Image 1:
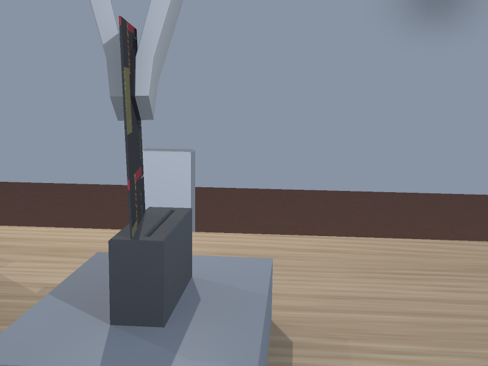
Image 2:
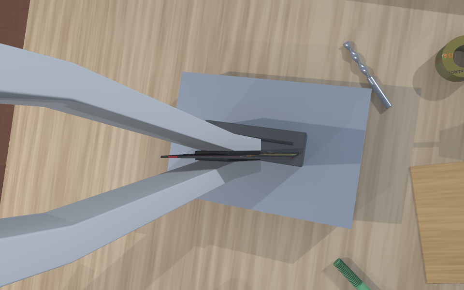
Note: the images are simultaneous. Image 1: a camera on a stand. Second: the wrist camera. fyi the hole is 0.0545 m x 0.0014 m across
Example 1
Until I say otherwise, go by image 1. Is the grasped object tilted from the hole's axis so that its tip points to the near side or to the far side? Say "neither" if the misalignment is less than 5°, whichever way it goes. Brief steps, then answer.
If it were straight, the grasped object would be seen about 77° from end-on
It's seen about 78° from end-on
Its rear end leans 78 - 77 = 1° to the far side, so its tip points to the near side
So: neither
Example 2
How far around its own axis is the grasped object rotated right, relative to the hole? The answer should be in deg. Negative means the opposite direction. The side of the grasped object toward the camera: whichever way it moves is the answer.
+8
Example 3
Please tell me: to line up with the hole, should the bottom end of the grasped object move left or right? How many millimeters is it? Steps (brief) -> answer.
Tip at (138, 223), hole at (160, 221)
Gap along the axis ≈ 0.3 mm
Pushed straight in, it lands at (138, 224)
Its miss has a component of 22.3 px left
Scale that way ≈ 2.27 px/mm
Offset = 22.3 / 2.27 = 9.8 mm
So: 9.8 mm right
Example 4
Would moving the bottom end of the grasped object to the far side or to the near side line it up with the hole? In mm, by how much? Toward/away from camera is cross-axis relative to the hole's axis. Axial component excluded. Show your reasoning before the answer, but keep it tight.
Tip at (138, 223), hole at (160, 221)
Gap along the axis ≈ 0.3 mm
Pushed straight in, it lands at (138, 224)
Its miss has a component of 2.1 px to the near side
Scale that way ≈ 0.49 px/mm
Offset = 2.1 / 0.49 = 4.3 mm
So: 4.3 mm to the far side
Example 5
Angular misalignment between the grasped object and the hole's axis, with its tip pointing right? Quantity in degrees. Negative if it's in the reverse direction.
+2
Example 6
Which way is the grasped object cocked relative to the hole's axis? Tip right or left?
Right
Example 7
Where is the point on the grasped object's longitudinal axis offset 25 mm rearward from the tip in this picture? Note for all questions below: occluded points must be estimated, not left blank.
(135, 167)
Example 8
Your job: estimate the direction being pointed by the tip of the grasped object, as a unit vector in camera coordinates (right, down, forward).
[0.02, 0.99, 0.15]
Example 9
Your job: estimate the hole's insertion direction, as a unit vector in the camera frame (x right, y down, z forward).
[-0.01, 0.99, 0.15]
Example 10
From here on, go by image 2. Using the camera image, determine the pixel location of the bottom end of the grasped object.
(259, 152)
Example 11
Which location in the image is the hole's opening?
(251, 138)
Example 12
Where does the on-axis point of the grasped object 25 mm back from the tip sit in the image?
(251, 153)
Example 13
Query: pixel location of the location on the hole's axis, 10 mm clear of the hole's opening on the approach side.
(248, 137)
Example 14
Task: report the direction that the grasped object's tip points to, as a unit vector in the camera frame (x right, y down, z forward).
[0.25, 0.00, 0.97]
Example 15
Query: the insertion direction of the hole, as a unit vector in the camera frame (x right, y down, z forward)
[0.25, 0.04, 0.97]
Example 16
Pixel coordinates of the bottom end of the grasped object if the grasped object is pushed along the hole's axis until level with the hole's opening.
(259, 152)
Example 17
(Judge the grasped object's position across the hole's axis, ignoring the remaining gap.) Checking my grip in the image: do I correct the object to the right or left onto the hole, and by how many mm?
Left, 5.1 mm
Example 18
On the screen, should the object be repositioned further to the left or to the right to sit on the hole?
It should be repositioned further to the left.
